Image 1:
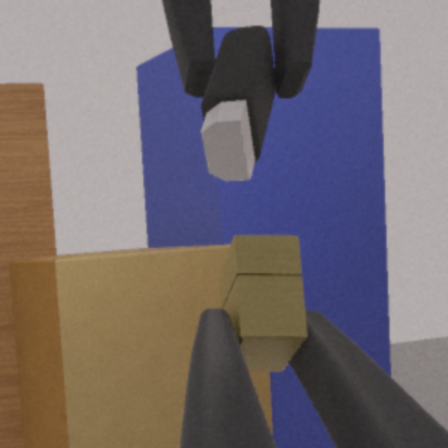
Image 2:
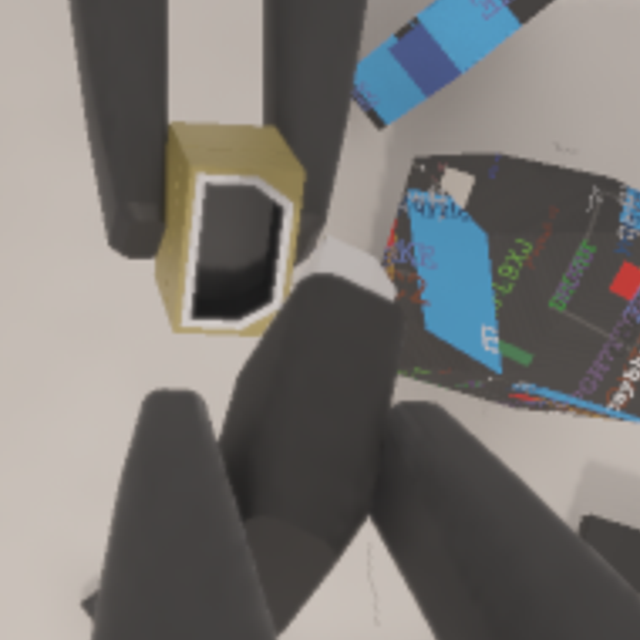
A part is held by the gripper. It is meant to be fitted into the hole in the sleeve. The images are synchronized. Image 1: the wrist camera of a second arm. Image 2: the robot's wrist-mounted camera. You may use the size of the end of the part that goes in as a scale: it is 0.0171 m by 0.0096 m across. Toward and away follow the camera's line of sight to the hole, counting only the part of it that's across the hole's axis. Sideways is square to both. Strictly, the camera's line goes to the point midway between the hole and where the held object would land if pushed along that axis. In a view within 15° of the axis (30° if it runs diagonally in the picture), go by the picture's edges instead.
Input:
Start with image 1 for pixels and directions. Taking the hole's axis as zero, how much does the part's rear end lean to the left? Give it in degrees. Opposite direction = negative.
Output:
-11

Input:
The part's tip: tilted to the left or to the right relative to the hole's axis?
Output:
left

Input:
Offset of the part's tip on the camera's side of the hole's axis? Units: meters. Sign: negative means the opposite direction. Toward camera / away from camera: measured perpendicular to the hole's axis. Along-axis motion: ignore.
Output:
0.0035

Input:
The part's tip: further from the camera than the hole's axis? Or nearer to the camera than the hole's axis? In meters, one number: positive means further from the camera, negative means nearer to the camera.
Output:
-0.0035

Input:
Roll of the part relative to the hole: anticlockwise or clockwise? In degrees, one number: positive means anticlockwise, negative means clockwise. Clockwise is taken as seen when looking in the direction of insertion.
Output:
-19

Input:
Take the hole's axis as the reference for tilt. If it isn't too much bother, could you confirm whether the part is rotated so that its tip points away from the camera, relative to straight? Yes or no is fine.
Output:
No

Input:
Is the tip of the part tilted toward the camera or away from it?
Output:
toward
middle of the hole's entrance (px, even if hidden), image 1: (256,257)
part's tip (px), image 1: (224,152)
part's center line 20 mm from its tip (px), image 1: (238,104)
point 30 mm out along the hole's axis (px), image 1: (248,143)
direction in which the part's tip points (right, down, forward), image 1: [-0.29, 0.74, -0.61]
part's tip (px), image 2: (330,307)
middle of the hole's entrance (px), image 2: (238,253)
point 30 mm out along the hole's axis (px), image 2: (277,334)
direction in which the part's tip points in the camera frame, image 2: [0.32, -0.62, 0.72]
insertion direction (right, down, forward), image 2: [0.04, -0.37, 0.93]
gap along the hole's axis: 0.0262 m
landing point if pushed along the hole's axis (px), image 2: (291,239)
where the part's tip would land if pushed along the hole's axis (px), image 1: (230,252)

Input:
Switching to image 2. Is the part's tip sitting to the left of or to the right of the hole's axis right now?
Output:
right
